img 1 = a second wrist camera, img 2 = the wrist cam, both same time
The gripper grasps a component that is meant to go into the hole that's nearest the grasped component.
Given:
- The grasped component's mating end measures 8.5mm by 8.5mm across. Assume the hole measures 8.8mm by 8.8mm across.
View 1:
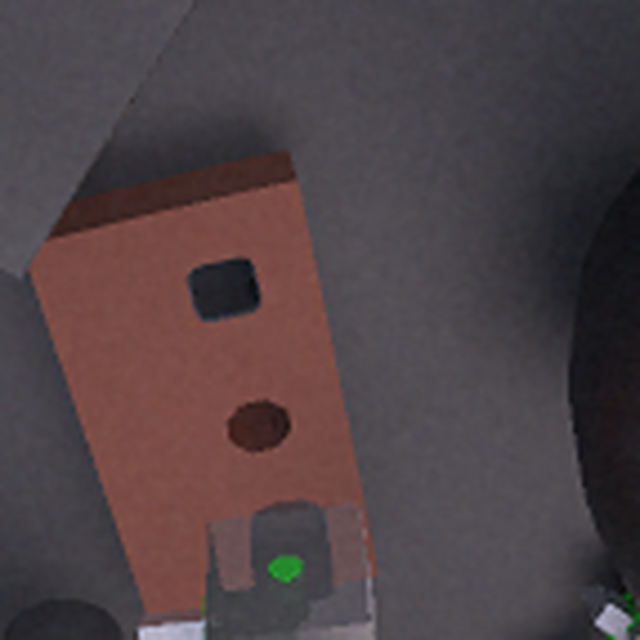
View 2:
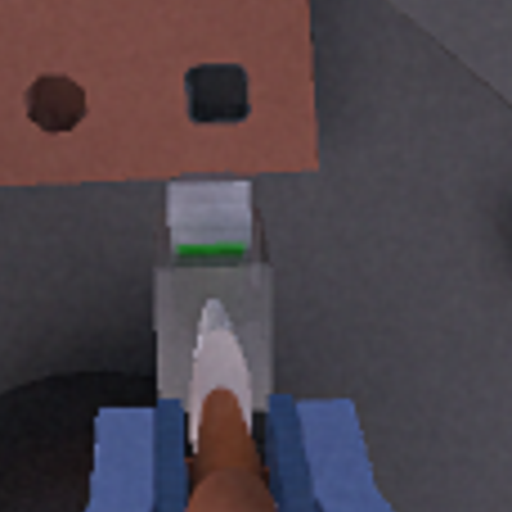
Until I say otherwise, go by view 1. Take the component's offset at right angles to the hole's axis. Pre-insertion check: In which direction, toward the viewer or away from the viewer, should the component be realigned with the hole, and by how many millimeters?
Away from the viewer, 1.0 mm
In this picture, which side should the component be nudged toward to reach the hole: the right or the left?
It should be nudged toward the left.
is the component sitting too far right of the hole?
yes
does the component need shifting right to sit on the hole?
no
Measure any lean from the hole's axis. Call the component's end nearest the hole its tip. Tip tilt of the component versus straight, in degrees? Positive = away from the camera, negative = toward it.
+5°
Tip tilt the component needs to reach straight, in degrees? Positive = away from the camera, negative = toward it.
-5°
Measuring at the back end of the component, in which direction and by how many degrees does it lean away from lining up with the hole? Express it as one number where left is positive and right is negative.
+6°
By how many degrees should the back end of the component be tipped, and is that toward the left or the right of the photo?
6°, toward the right.
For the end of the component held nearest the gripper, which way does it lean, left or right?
left
